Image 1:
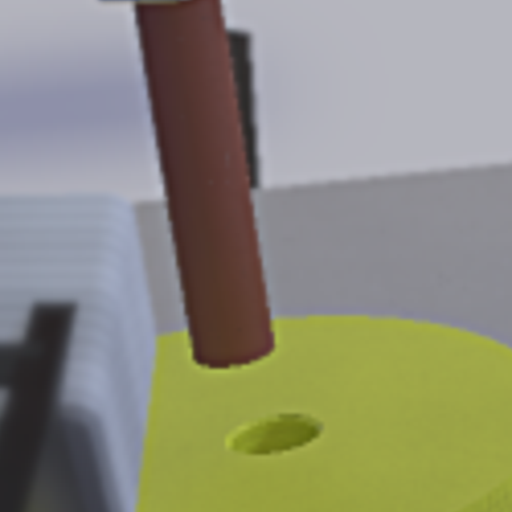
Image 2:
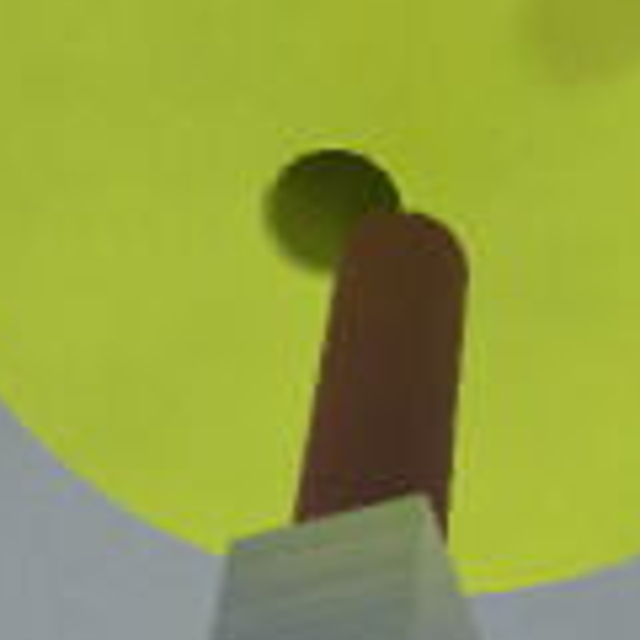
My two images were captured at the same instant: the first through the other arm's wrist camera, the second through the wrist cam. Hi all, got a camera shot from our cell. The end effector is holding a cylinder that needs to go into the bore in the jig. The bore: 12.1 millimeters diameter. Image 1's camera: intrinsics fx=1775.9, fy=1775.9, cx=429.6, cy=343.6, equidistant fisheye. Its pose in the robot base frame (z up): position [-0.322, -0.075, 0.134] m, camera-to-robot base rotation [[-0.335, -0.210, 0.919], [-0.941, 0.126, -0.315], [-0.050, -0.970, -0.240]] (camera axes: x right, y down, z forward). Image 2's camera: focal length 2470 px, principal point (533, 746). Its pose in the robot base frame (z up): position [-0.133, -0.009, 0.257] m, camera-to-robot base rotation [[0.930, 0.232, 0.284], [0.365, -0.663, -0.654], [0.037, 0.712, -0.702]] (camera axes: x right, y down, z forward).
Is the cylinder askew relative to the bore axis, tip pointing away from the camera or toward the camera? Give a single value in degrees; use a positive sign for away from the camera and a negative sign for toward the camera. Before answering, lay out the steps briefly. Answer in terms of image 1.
If it were straight, the cylinder would be seen about 71° from end-on
It's seen about 69° from end-on
Its tail end leans 71 - 69 = 2° toward the camera, so its tip points away from the camera
=> 2
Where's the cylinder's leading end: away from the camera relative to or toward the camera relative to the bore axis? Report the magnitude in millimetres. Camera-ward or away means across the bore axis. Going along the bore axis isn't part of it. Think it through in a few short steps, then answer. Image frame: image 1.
Image 1: tip at (234, 351), bore at (273, 433)
Image 2: tip at (403, 270), bore at (335, 214)
Let g be the gap along the axis, d the offset away from image 1's camera, and s the offset to the right in image 1
s ≈ -3.5 mm
In image 1 it looks 11.9 mm out along the axis: 0.93 g + 0.38 d = 11.9
In image 2 it looks 6.4 mm across the axis (right is positive): 0.92 d - 0.38 s = 6.4
Solving: g = 10.5 mm, d = 5.5 mm
=> away, 5.5 mm
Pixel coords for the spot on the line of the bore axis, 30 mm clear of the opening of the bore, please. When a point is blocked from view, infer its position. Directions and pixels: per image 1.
(239, 222)
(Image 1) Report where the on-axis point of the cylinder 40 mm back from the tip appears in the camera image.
(187, 66)
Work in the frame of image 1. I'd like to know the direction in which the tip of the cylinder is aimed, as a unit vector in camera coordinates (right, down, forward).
[0.12, 0.92, 0.36]
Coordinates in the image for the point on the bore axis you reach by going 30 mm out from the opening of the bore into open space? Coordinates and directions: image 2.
(312, 382)
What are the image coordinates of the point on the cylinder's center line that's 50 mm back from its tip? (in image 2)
(361, 593)
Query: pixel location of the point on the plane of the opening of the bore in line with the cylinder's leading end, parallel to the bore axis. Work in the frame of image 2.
(408, 215)
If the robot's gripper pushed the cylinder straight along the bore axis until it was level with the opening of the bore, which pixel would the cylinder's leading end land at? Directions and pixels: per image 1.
(246, 423)
